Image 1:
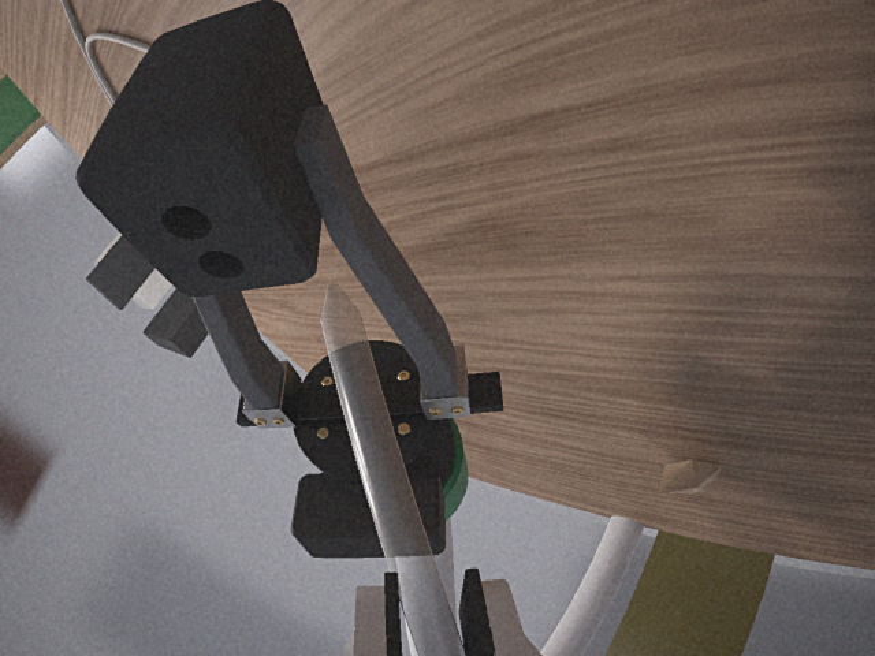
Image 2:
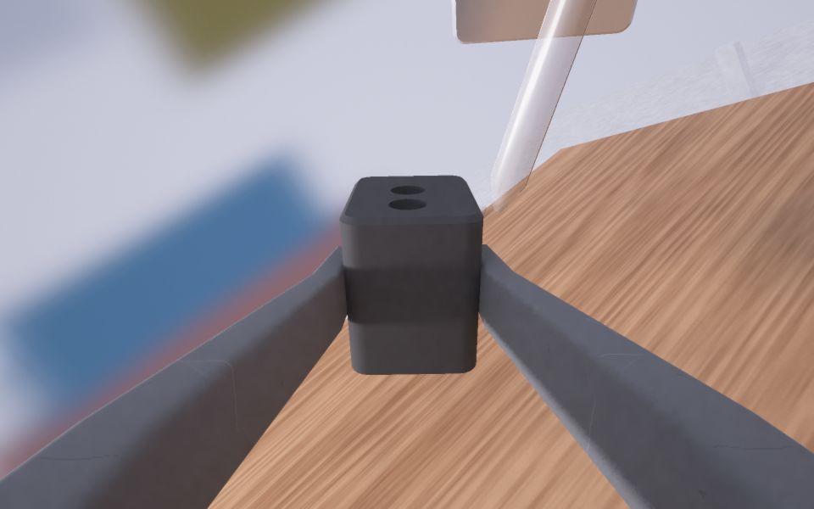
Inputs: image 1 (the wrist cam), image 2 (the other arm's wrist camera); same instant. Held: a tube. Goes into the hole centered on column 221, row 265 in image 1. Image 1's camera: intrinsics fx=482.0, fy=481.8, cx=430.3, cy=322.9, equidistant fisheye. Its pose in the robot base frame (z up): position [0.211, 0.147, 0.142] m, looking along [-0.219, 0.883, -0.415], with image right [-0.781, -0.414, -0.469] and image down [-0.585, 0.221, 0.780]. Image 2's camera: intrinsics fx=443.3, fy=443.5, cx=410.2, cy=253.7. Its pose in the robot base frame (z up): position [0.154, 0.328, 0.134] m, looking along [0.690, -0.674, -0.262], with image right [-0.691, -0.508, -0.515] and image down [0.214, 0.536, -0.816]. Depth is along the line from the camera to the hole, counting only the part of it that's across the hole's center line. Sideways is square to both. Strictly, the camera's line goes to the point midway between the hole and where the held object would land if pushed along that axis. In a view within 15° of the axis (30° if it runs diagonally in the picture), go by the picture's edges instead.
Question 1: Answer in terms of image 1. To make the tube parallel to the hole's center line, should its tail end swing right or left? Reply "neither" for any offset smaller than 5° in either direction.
Left
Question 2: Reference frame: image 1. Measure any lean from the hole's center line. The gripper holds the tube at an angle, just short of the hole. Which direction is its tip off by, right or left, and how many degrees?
Left, 16 degrees
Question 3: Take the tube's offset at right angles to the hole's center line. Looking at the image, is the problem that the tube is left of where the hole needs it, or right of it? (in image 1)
It's right of it.
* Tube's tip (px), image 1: (332, 285)
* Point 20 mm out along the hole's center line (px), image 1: (204, 354)
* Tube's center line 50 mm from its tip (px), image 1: (399, 525)
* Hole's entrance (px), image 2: (407, 204)
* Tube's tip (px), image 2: (497, 210)
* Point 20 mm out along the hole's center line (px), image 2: (406, 124)
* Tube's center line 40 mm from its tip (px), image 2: (564, 24)
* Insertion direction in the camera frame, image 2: [0.02, 0.92, 0.39]
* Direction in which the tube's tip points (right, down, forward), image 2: [-0.23, 0.85, 0.48]
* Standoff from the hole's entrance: 1.4 mm
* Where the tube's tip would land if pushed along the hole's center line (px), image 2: (497, 215)
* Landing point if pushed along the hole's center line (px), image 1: (333, 280)
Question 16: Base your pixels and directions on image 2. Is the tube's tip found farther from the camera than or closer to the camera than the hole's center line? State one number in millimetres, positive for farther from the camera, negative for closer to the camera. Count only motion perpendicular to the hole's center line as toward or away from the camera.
-8.9
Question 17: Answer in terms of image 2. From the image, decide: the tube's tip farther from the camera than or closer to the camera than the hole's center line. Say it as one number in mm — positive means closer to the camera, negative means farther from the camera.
8.9
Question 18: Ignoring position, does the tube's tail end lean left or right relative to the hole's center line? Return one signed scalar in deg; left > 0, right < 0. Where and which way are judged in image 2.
-15
